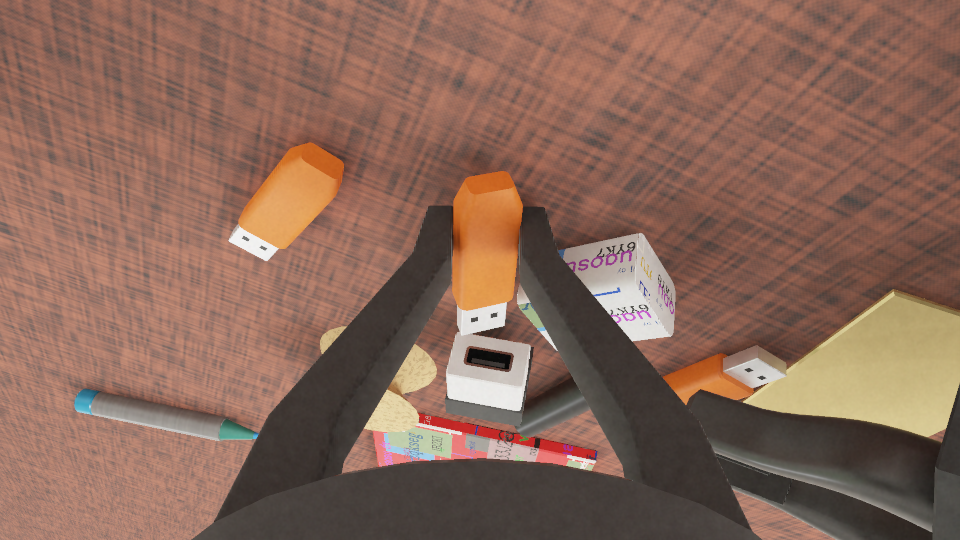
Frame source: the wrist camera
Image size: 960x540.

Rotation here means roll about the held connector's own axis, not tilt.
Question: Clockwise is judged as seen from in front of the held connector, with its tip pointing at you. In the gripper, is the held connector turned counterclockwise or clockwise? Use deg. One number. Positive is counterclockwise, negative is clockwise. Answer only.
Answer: -18.7
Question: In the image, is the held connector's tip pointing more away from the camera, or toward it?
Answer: away
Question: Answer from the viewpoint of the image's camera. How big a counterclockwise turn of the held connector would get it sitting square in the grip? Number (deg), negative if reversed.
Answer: -18.7
